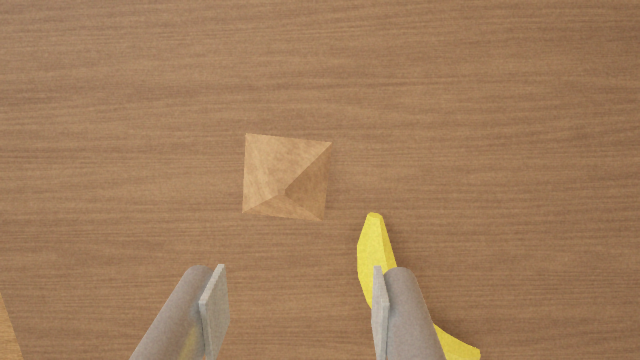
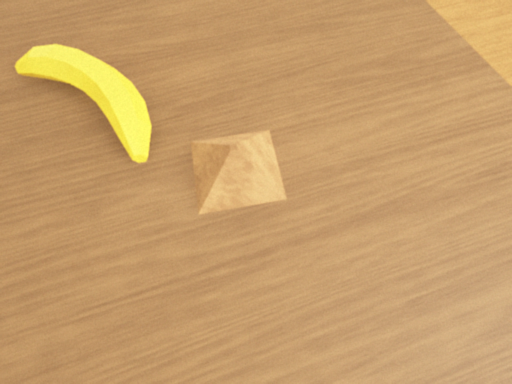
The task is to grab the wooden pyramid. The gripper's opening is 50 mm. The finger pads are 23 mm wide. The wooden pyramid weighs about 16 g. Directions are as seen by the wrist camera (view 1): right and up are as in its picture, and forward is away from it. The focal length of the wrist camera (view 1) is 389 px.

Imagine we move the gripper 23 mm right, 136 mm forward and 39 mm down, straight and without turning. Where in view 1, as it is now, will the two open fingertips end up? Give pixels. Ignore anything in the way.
(307, 292) and (379, 293)

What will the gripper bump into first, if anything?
The banana

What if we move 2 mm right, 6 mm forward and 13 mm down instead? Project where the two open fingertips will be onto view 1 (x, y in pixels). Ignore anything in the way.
(236, 324) and (374, 326)

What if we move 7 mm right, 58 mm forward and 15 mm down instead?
(270, 288) and (371, 289)

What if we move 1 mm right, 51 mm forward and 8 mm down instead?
(255, 279) and (359, 280)

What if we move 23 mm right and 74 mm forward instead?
(302, 252) and (395, 253)
